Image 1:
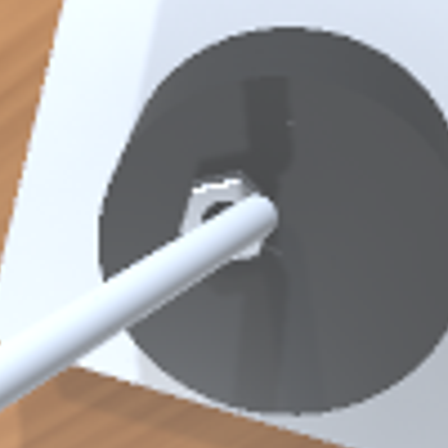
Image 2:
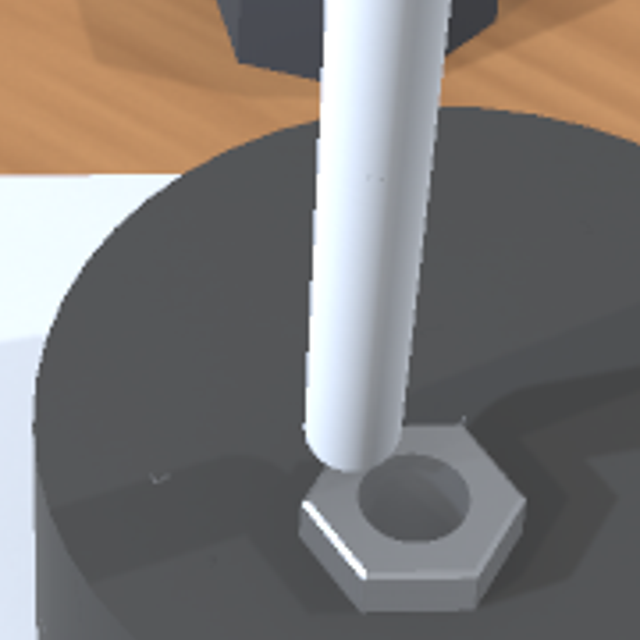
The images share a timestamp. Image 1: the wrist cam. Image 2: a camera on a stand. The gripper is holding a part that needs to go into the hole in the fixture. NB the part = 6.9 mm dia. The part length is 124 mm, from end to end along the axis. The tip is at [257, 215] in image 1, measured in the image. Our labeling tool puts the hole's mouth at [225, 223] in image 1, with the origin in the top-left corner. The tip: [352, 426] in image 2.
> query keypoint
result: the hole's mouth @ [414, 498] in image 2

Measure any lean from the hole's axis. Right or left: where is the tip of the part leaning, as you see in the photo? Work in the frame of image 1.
right

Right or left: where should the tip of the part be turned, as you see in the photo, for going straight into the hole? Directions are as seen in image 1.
left

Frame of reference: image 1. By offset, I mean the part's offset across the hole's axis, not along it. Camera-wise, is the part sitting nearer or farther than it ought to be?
nearer

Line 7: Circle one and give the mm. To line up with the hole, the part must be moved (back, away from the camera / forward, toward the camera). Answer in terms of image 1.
Back, away from the camera, 4 mm

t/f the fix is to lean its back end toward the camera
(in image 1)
false
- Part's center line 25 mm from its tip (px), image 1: [189, 258]
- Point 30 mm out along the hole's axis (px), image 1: [203, 308]
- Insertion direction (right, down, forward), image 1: [0.24, -0.40, 0.88]
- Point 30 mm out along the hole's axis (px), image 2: [440, 216]
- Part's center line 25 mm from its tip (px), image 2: [363, 302]
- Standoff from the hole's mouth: 3 mm
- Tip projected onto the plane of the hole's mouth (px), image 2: [351, 449]
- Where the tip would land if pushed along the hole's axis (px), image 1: [258, 209]

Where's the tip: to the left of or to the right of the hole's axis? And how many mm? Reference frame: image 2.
5 mm left

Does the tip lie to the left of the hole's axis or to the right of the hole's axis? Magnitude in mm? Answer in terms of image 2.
5 mm left
